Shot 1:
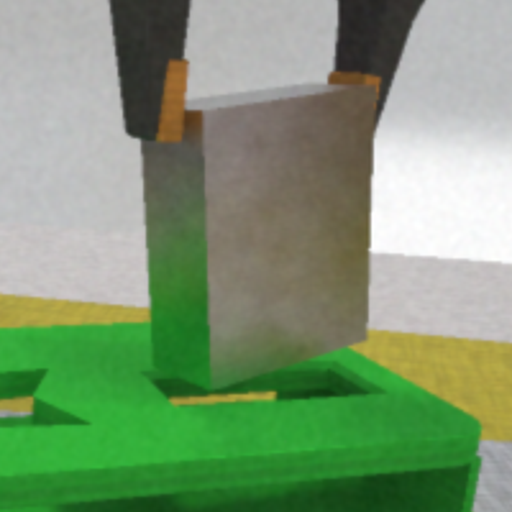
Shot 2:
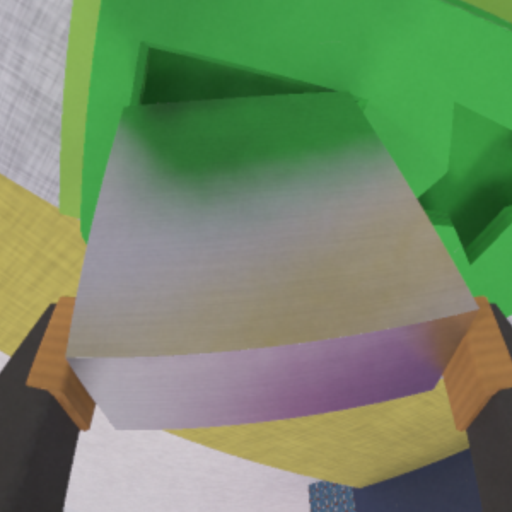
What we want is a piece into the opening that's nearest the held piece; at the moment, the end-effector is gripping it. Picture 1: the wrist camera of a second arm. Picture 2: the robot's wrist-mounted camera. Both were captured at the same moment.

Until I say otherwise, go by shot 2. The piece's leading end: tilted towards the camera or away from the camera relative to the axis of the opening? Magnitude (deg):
0.9 deg towards
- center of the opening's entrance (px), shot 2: [242, 120]
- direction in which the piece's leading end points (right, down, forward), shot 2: [-0.14, -0.55, 0.82]
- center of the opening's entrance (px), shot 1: [262, 382]
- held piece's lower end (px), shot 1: [261, 353]
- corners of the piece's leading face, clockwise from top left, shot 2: [123, 106], [349, 91], [341, 171], [139, 187]
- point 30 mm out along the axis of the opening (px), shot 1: [273, 272]
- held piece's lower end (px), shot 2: [239, 141]
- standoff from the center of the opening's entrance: 7.5 mm
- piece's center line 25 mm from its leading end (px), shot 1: [260, 262]
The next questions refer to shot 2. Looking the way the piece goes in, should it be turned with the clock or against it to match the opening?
With it
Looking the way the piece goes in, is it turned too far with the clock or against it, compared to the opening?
Against it
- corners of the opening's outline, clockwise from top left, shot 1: [148, 372], [331, 362], [379, 391], [182, 404]
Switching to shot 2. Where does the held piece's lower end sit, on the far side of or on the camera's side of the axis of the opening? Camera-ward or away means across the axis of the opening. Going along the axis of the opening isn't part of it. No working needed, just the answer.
far side
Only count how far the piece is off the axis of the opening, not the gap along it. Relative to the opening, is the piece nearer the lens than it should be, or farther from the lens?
Farther
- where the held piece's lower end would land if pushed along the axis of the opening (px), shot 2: [240, 126]
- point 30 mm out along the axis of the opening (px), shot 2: [238, 188]
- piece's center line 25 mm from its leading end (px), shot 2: [249, 205]
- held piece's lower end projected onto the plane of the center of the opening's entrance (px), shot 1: [259, 379]
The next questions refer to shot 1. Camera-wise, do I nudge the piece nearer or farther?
nearer
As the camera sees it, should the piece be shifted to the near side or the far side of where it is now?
the near side
